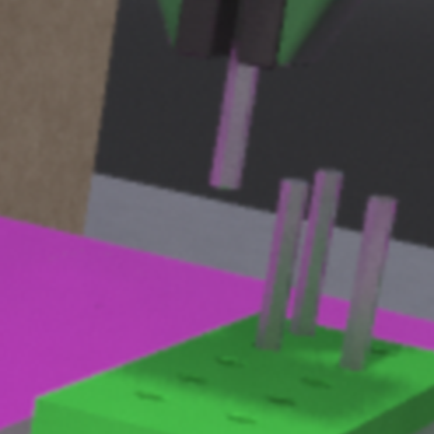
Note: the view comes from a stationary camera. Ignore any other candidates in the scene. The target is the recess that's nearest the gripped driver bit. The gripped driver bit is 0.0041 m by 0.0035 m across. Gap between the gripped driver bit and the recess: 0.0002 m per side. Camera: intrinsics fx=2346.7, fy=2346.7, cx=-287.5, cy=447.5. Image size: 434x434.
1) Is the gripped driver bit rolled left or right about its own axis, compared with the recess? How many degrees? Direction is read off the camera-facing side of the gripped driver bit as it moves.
Unclear from this view: somewhere between 22 deg left and 33 deg right. I'd look again from closer, or from another side.

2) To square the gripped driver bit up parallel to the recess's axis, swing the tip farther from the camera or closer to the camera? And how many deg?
Hard to tell from this view: probably between 21 deg closer and 8 deg farther. I'd look again from closer, or from another side.
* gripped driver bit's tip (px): (224, 187)
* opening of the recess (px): (193, 378)
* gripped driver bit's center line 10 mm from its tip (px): (235, 116)
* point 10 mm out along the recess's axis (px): (204, 311)
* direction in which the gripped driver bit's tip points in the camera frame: [-0.10, 0.95, 0.30]
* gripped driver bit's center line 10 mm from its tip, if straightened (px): (235, 116)
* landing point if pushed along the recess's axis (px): (193, 378)
